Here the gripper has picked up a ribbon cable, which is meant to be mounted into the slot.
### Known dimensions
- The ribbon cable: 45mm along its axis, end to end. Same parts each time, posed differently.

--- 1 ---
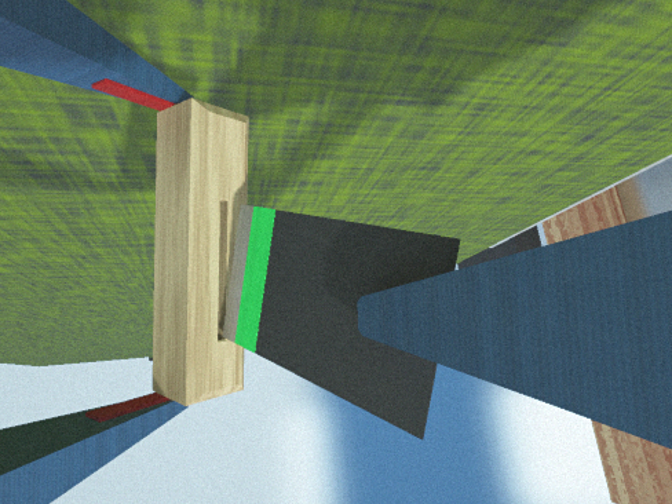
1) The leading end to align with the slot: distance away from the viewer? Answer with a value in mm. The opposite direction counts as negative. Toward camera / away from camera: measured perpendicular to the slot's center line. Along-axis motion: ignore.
-0.4
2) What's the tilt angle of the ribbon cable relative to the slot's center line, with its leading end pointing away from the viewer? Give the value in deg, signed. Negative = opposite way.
-1
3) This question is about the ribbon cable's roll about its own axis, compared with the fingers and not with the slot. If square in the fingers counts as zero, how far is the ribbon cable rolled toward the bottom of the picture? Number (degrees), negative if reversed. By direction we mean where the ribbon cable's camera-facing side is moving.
0
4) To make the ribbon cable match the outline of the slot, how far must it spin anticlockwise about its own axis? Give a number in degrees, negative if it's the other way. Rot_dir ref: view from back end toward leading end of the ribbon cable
1
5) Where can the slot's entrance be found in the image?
(223,270)
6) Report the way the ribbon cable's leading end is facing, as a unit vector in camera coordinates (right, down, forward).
[-0.75, -0.18, 0.64]

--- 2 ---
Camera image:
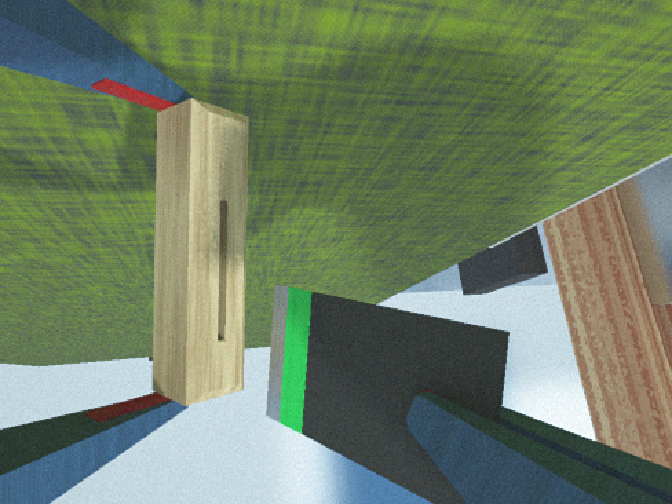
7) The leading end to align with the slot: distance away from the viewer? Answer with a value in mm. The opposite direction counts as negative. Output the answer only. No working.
-9.4
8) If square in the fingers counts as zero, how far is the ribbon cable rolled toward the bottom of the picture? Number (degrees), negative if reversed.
0
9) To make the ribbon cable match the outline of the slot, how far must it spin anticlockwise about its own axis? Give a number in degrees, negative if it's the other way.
0
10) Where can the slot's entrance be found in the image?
(223,270)
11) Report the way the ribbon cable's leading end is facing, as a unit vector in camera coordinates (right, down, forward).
[-0.75, -0.09, 0.66]

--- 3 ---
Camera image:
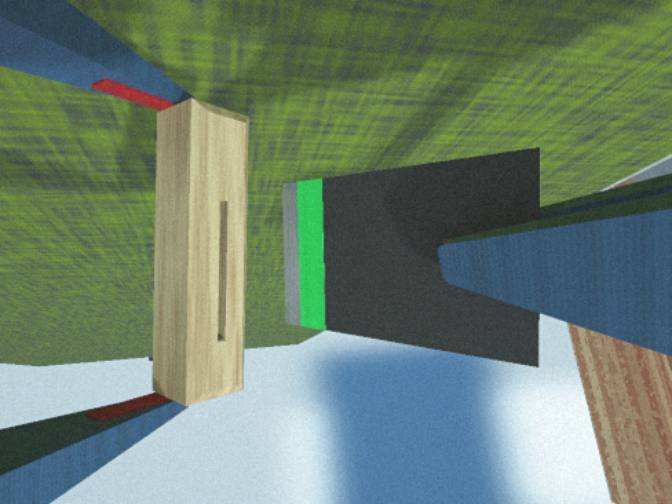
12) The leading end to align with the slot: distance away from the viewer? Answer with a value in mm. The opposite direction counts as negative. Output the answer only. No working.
-5.3
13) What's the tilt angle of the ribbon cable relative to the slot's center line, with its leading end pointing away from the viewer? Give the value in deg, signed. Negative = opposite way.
0
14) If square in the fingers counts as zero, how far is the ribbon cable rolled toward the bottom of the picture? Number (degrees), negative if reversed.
-17
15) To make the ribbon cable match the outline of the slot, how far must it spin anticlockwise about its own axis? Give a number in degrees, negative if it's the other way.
-4
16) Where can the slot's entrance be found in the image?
(223,270)
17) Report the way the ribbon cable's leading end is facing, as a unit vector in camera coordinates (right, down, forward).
[-0.76, -0.02, 0.65]

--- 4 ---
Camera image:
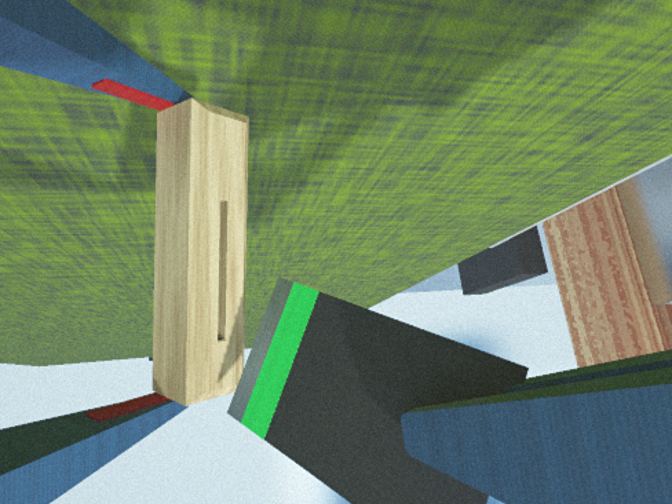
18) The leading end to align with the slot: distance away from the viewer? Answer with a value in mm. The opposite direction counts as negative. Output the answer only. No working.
-3.1
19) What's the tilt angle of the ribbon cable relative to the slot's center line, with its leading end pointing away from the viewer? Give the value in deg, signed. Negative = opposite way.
-5
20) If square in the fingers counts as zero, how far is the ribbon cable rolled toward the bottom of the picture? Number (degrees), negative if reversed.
-18
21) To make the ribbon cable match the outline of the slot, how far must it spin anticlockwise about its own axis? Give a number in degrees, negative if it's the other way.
17
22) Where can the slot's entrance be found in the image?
(223,270)
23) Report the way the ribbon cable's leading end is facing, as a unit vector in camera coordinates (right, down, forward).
[-0.76, -0.22, 0.61]

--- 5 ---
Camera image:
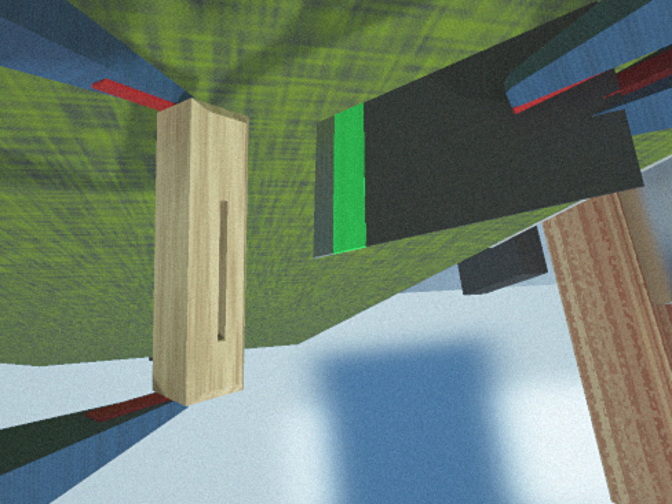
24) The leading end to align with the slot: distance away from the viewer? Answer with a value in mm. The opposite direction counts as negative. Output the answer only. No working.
-6.2
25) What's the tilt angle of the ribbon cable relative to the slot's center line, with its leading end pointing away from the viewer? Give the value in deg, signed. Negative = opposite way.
-8
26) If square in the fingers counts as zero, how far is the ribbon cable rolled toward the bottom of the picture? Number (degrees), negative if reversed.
31
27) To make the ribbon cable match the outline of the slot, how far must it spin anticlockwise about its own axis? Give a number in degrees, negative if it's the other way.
15
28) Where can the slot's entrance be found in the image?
(223,270)
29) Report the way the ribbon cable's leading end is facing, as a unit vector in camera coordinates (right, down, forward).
[-0.82, 0.17, 0.55]

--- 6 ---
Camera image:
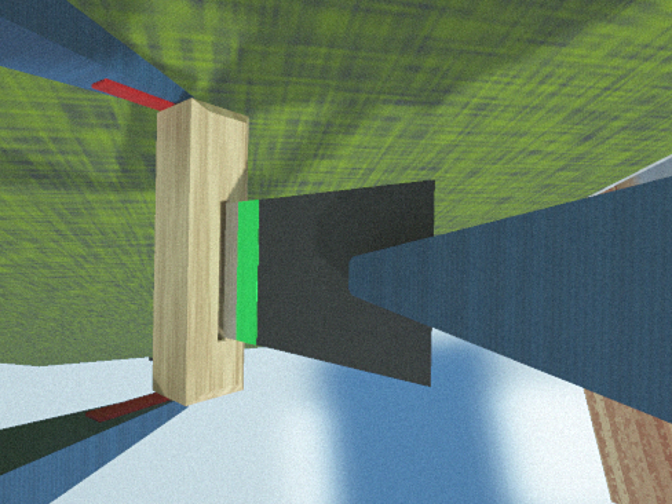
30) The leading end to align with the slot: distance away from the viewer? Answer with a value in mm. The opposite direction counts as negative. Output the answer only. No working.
0.0
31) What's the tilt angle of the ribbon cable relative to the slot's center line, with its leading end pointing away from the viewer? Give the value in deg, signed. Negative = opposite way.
0
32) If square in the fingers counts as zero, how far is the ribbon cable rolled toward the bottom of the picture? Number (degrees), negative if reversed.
0
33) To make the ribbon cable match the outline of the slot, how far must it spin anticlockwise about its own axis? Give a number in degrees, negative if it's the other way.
0
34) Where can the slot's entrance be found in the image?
(223,270)
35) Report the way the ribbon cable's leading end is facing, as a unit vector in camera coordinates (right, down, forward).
[-0.76, -0.02, 0.65]

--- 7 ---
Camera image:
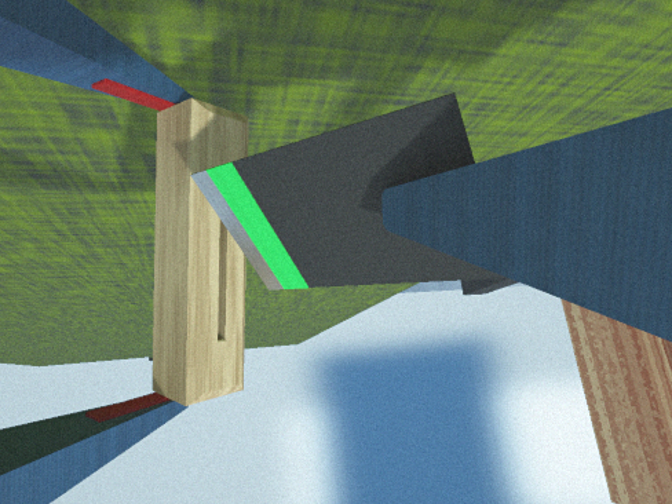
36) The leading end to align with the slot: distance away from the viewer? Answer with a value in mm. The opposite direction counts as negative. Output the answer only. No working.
2.8
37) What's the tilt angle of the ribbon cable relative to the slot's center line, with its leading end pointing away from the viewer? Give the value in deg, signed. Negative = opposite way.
-6
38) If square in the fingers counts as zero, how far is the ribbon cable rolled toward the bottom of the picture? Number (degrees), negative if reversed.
30
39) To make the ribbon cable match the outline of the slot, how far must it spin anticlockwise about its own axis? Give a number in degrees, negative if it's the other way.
-41
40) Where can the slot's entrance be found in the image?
(223,270)
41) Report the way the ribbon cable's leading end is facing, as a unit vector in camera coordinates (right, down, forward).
[-0.81, 0.08, 0.57]

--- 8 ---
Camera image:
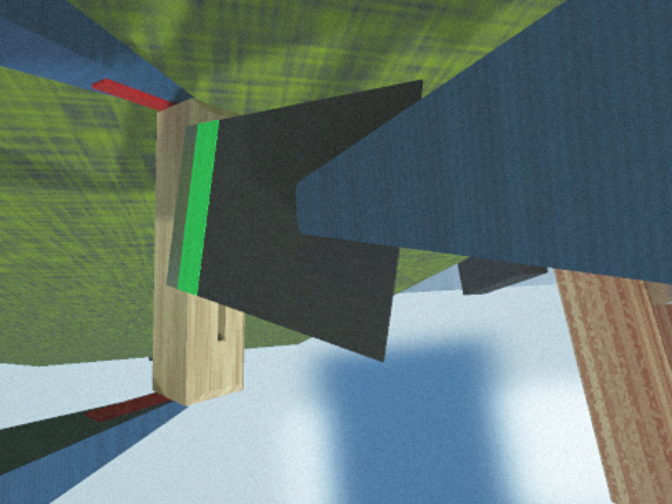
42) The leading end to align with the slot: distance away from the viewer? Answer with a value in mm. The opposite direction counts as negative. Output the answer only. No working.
12.6
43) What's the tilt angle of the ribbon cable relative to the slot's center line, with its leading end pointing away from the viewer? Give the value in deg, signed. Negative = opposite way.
3
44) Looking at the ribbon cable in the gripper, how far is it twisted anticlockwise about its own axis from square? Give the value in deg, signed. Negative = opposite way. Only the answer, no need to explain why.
-6
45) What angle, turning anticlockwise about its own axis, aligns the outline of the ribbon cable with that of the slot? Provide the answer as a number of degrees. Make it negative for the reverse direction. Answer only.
3
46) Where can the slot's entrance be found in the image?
(223,270)
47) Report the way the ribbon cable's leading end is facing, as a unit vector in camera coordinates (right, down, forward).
[-0.72, -0.12, 0.68]
